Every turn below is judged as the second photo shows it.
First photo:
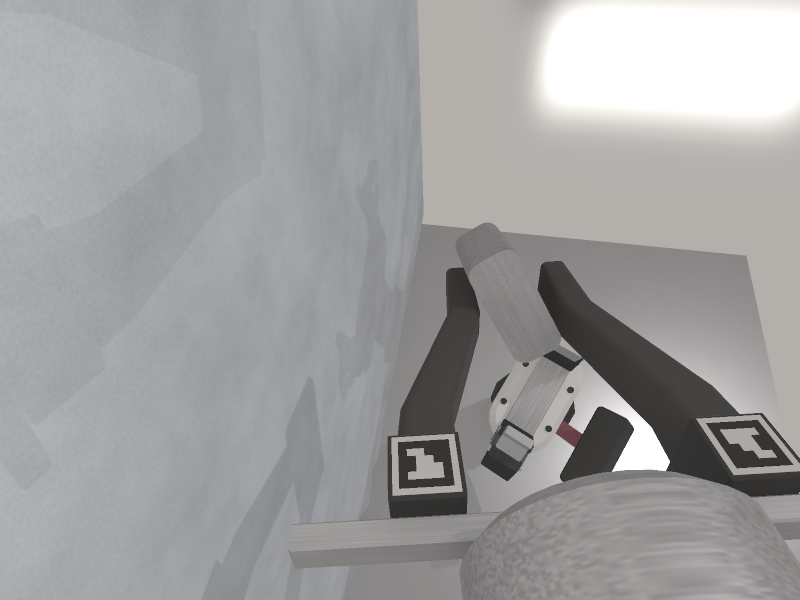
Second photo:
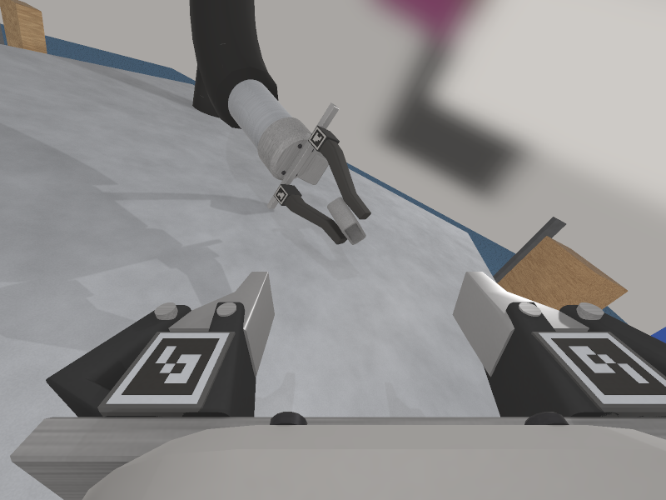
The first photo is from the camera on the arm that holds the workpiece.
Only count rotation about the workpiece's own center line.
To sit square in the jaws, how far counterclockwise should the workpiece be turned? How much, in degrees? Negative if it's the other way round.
+27.1
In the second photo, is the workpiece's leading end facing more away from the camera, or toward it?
Toward
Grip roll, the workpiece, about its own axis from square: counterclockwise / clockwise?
Clockwise
